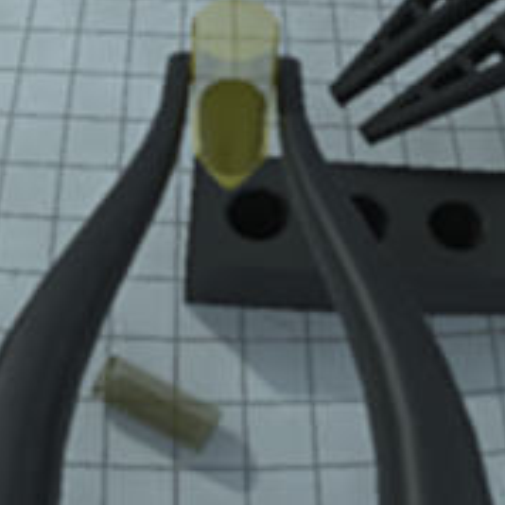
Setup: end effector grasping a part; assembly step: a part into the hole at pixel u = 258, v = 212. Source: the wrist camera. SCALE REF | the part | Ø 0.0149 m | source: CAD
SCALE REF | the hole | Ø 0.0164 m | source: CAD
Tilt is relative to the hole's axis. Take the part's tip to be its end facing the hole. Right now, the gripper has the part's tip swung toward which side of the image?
Right
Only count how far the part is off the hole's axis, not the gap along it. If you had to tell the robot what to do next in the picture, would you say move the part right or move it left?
I'd say move it right.
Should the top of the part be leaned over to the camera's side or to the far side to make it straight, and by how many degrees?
To the camera's side, 2.3 degrees.
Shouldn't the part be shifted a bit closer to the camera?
No
